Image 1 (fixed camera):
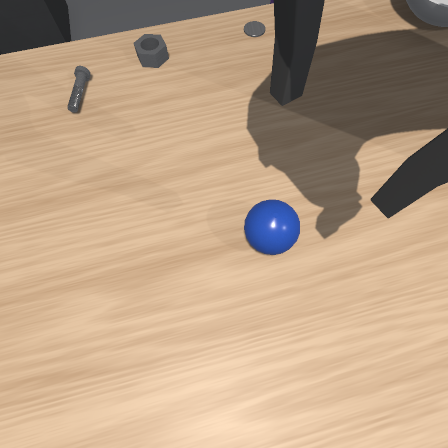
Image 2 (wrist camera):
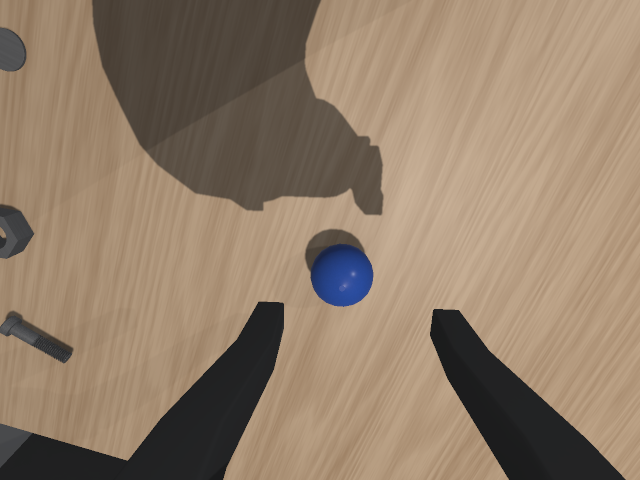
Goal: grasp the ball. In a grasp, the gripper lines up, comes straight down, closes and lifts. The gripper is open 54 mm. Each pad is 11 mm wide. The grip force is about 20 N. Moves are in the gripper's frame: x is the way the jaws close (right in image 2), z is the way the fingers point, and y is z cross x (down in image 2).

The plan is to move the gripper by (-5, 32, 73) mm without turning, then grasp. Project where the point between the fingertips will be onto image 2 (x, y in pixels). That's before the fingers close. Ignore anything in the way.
(339, 304)

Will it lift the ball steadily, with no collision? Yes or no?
No
